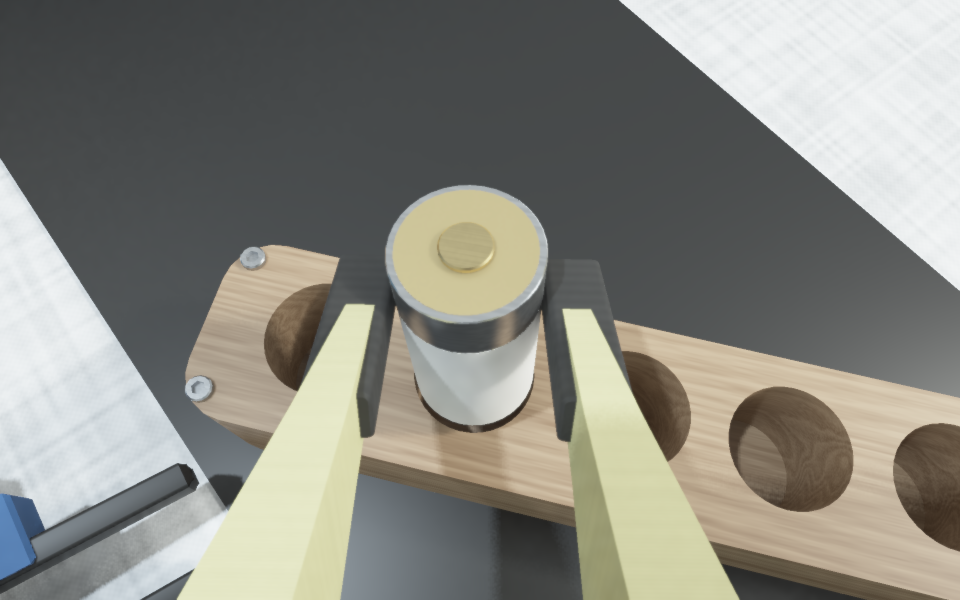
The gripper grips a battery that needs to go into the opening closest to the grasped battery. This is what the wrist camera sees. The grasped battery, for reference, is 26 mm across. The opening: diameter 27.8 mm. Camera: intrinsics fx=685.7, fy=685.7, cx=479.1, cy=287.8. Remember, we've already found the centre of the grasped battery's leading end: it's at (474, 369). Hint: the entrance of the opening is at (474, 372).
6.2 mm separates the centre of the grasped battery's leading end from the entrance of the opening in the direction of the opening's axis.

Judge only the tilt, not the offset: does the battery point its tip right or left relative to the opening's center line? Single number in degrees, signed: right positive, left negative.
+3

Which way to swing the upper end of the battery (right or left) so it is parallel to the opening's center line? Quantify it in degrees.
Right, 3°

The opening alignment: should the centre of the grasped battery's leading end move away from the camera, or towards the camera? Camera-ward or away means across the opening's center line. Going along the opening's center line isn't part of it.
Away

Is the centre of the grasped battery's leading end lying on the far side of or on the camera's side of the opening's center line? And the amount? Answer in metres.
Camera's side, 0.0010 m

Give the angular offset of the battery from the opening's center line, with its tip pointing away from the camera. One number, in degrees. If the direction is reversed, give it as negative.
-5

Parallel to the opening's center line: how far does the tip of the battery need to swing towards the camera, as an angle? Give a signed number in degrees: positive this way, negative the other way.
-5

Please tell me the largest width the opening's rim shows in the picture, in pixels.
120 px

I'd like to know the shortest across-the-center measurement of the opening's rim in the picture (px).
115 px

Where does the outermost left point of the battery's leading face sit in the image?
(416, 366)

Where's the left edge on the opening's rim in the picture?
(414, 369)

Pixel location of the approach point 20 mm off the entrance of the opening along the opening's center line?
(475, 344)

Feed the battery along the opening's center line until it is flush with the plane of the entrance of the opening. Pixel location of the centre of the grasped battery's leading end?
(474, 376)

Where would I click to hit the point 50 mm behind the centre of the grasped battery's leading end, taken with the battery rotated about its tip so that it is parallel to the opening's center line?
(480, 275)
